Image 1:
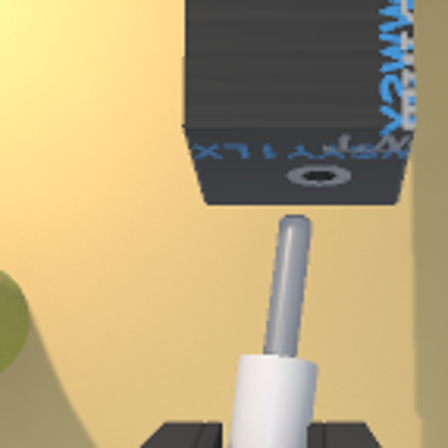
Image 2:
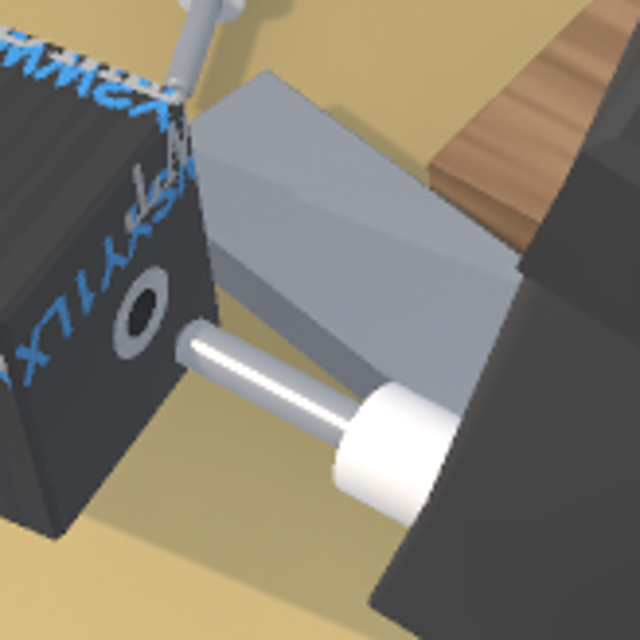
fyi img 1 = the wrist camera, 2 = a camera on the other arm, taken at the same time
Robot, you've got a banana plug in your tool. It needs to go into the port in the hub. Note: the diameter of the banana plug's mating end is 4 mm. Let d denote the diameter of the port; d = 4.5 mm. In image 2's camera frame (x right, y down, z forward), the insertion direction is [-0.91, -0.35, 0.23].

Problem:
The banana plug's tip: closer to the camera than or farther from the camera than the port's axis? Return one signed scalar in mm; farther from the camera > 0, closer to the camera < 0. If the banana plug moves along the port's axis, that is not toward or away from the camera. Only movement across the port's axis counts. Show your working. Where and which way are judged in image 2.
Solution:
Image 2: tip at (185, 338), port at (141, 312)
Image 1: tip at (296, 217), port at (319, 175)
Let g be the gap along the axis, d the offset away from image 2's camera, and s the offset downward in image 2
s ≈ 0.6 mm
In image 2 it looks 4.0 mm out along the axis: 0.91 g + 0.42 d = 4.0
In image 1 it looks -2.7 mm across the axis (right is positive): 0.53 d - 0.85 s = -2.7
Solving: g = 6.3 mm, d = -4.1 mm
So: -4.1
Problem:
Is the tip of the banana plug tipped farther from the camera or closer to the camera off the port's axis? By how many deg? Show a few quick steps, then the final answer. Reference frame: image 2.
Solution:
If it were straight, the banana plug would be seen about 66° from end-on
It's seen about 63° from end-on
Its back end leans 66 - 63 = 3° closer to the camera, so its tip points farther from the camera
So: 3° farther
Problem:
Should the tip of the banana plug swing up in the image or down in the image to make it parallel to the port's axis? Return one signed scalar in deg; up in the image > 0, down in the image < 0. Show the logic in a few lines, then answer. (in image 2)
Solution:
Tip at (185, 338)
20 mm back along its center line: (390, 448)
If it were straight, that would be at (405, 427)
The difference has a component of 25.1 px down in the image
At about 12.84 px/mm, that's 25.1 / 12.84 = 2.0 mm
Its back end leans asin(2.0 / 20) = 6° that way, so its tip points up in the image
So: -6
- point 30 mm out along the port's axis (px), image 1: (319, 413)
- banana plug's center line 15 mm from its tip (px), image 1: (281, 337)
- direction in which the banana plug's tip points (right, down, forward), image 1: [0.11, -0.97, 0.21]
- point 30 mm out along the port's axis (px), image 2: (464, 442)
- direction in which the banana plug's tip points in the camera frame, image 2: [-0.85, -0.43, 0.29]
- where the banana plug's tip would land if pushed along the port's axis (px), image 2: (117, 310)
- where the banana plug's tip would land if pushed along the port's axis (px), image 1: (296, 167)
